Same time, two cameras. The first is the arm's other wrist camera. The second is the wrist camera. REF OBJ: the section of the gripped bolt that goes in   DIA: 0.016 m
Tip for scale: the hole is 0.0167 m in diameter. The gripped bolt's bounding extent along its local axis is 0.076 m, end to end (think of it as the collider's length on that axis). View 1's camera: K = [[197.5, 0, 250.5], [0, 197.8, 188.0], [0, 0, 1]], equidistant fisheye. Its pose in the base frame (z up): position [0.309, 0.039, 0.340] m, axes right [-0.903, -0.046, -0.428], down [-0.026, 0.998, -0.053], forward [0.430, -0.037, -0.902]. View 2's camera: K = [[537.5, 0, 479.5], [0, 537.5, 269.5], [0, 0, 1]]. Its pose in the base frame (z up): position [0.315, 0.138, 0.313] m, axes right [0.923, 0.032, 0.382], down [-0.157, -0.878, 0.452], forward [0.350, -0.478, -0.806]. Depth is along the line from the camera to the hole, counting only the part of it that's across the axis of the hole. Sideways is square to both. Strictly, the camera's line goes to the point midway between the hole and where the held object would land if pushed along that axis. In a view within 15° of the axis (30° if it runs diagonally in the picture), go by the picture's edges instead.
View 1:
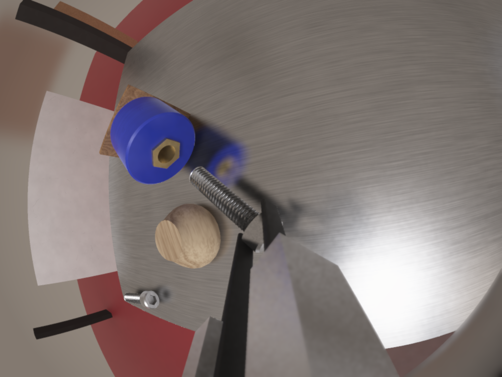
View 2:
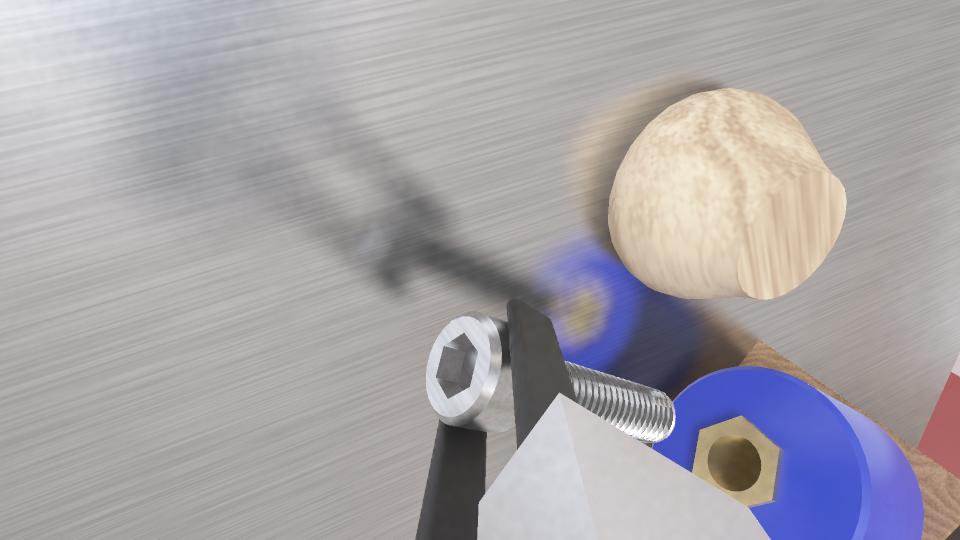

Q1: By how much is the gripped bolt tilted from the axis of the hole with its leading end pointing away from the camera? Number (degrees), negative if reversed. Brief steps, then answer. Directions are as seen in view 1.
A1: Leading end at (196, 174)
50 mm back along its center line: (241, 214)
If it were straight, that would be at (242, 215)
The difference has a component of 1.5 px towards the camera
At about 0.51 px/mm, that's 1.5 / 0.51 = 2.9 mm
Its tail end leans asin(2.9 / 50) = 3° that way, so its leading end points away from the camera
Answer: 3

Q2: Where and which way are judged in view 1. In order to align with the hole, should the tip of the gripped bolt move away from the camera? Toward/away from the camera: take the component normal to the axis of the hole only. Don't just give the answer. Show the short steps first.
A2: View 1: leading end at (196, 174), hole at (166, 154)
View 2: leading end at (653, 416), hole at (733, 462)
Let g be the gap along the axis, d the offset away from view 1's camera, and s the offset downward in view 1
s ≈ -4.9 mm
In view 1 it looks 28.1 mm out along the axis: 0.68 g + 0.73 d + 0.02 s = 28.1
In view 2 it looks -5.9 mm across the axis (down is positive): -0.77 d - 0.64 s = -5.9
Solving: g = 28.9 mm, d = 11.7 mm
Answer: No
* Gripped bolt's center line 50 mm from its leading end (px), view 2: (538, 386)
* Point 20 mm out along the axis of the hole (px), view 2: (699, 451)
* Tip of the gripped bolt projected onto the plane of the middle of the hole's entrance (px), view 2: (703, 433)
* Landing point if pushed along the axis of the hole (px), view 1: (177, 157)

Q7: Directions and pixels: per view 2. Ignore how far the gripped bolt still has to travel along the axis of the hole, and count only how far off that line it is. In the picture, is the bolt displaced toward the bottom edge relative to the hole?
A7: No

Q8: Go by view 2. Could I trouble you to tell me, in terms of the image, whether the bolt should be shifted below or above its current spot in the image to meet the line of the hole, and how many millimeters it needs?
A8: Below, 5.5 mm
